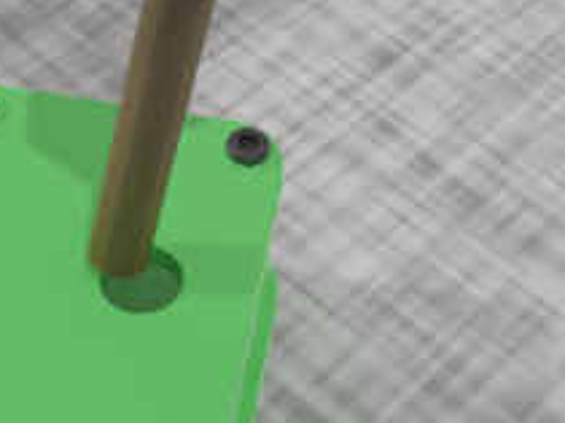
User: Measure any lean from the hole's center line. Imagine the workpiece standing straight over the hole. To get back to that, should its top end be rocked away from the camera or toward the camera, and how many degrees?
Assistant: Toward the camera, 12 degrees.

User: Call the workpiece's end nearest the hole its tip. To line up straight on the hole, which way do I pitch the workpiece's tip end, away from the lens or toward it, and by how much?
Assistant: Away from the lens, 12°

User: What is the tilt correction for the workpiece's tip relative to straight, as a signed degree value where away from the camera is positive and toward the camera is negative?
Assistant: +12°

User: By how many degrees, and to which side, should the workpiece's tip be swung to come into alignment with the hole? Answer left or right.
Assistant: 15 degrees, right

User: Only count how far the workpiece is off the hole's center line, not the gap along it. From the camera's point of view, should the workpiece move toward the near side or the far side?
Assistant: Toward the near side.

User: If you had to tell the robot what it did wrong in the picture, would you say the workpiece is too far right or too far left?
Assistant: I'd say it's too far left.
